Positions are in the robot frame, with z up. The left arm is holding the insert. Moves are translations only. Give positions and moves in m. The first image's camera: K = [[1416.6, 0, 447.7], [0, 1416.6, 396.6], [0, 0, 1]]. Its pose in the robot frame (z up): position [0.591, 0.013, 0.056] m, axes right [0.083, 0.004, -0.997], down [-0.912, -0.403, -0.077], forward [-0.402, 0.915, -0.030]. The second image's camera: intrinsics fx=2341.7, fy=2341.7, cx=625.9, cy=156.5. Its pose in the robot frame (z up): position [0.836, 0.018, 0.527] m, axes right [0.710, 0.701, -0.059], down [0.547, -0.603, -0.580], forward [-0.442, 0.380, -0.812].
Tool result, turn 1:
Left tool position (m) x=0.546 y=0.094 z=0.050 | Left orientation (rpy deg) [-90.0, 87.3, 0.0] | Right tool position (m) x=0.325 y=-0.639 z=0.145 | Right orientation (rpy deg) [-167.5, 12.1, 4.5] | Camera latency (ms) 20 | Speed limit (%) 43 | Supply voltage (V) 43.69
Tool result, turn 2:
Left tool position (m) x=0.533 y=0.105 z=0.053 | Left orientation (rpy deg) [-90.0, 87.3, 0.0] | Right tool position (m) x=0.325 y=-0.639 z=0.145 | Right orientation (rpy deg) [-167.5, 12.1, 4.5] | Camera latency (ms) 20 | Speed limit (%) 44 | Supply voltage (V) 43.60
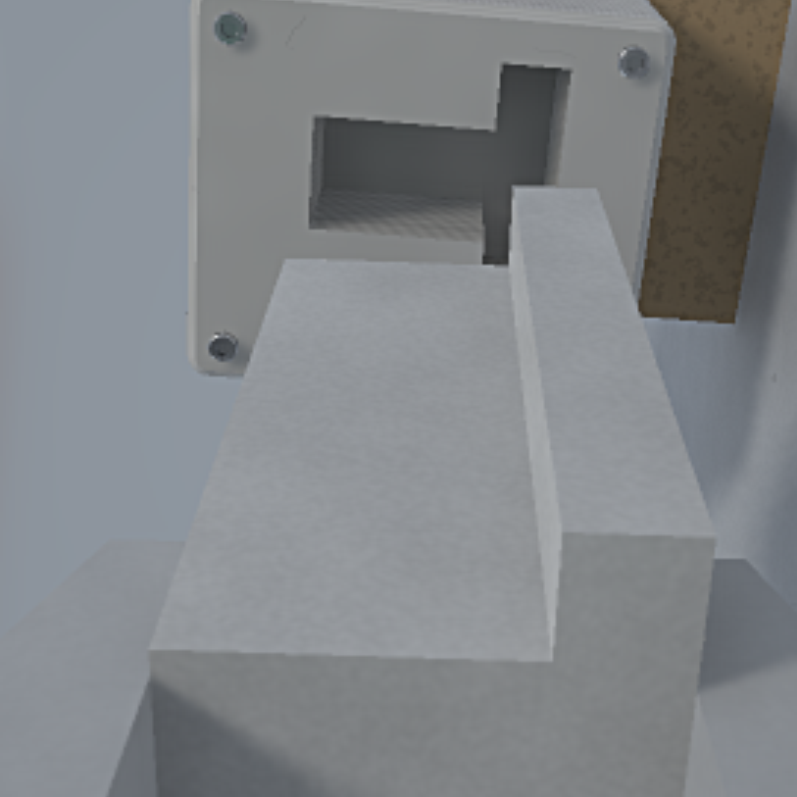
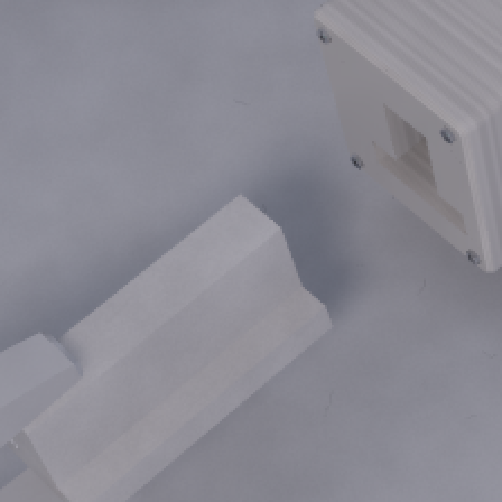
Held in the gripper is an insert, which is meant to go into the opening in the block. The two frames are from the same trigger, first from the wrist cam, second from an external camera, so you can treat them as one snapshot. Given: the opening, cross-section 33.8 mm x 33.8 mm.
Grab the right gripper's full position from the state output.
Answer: x=0.325 y=-0.639 z=0.145
